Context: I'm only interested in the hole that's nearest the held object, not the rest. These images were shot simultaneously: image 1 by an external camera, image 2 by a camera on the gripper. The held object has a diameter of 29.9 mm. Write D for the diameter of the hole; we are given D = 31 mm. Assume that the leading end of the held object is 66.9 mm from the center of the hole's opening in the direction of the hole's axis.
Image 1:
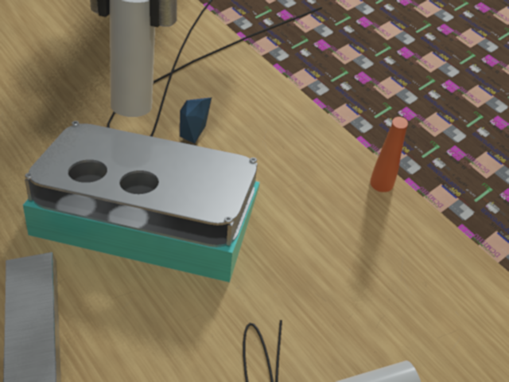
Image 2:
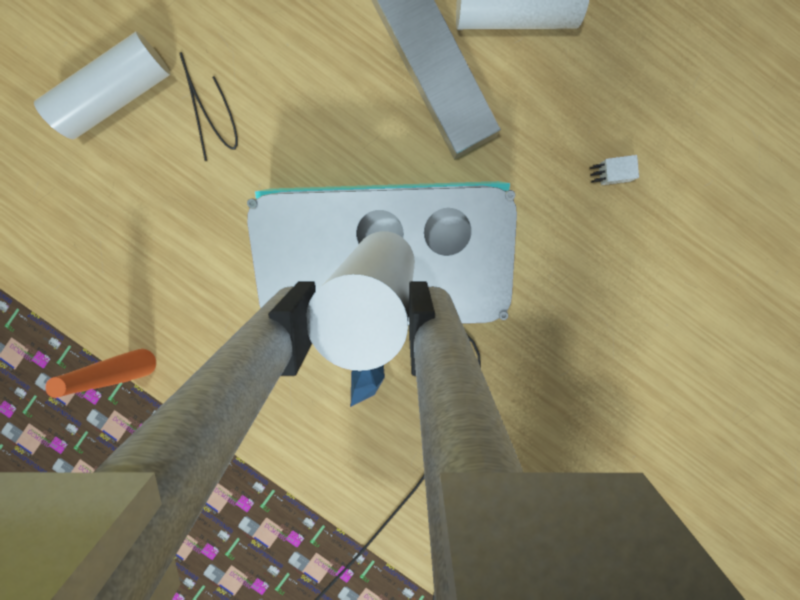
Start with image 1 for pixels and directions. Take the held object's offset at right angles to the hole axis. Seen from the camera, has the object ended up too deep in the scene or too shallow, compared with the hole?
Too deep
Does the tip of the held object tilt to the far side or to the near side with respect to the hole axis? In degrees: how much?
1° to the far side
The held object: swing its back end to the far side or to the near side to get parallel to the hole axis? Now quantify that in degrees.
1° to the far side
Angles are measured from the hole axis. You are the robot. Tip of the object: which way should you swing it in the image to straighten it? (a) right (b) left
a
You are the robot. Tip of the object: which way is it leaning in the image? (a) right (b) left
b
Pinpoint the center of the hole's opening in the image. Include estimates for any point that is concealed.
[139, 182]
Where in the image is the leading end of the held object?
[131, 105]
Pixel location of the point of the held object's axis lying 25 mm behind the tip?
[131, 75]
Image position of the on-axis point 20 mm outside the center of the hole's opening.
[138, 161]
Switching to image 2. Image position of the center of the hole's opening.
[379, 234]
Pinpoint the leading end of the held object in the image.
[384, 261]
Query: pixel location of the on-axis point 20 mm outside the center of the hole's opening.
[378, 239]
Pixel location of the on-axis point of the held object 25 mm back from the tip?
[379, 274]
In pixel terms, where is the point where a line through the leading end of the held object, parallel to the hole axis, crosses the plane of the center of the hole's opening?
[388, 240]
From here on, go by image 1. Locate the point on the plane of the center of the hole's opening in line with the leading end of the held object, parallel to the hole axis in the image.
[134, 177]
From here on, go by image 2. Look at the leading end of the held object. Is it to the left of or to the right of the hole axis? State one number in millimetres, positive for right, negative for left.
5.3
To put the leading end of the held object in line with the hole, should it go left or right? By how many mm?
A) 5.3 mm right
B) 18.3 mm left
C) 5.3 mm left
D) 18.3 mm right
C
